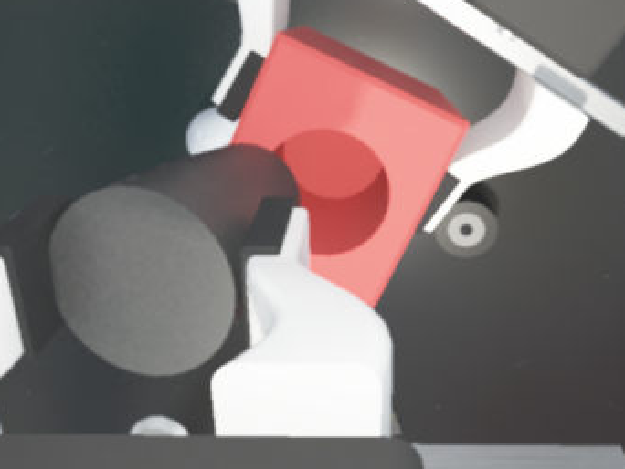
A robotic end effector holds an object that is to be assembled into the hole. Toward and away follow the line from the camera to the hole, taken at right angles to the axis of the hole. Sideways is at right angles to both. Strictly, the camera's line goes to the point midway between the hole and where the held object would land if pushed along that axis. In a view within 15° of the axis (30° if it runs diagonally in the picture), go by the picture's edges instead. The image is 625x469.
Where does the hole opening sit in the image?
(323, 194)

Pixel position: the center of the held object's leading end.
(247, 196)

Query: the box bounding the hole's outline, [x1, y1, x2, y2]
[257, 128, 390, 255]

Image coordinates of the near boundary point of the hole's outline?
(351, 134)

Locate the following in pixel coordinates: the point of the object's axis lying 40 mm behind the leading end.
(154, 271)

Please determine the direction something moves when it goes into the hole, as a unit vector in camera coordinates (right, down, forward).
[0.01, -0.23, 0.97]

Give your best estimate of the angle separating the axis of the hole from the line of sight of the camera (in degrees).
18 degrees

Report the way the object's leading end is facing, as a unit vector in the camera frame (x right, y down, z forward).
[0.20, -0.23, 0.95]

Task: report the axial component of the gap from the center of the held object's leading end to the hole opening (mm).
2.5 mm

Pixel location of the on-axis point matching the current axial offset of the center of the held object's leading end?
(323, 197)

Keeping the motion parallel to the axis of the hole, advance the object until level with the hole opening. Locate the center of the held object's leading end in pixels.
(249, 193)

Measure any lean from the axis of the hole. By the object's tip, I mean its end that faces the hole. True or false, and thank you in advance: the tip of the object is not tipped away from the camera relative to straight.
True

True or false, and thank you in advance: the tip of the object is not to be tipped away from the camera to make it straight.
False

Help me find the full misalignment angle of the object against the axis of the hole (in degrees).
11 degrees
